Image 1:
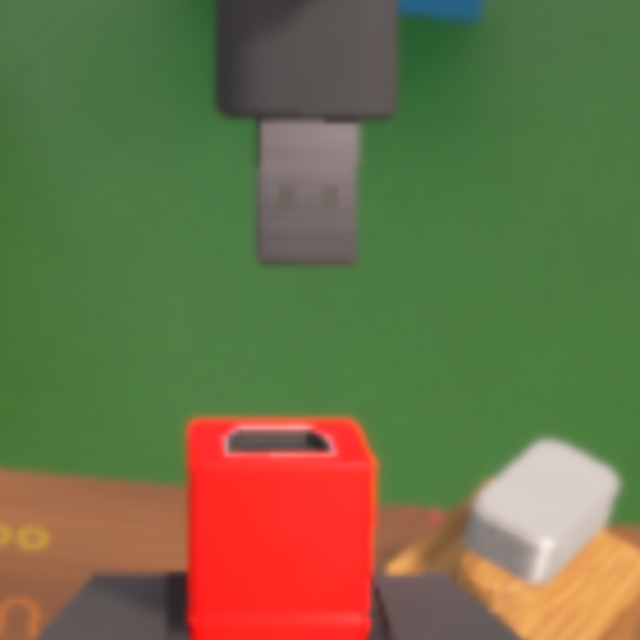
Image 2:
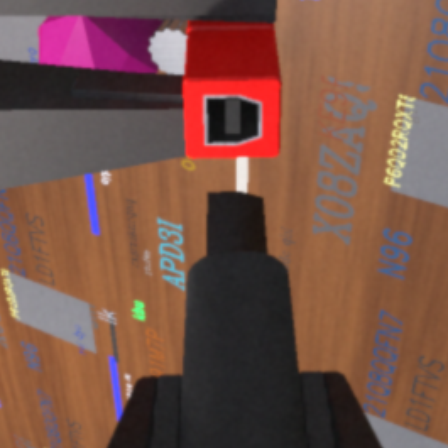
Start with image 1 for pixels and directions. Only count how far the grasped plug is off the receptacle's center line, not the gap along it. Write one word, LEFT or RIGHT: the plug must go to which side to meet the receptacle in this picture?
LEFT
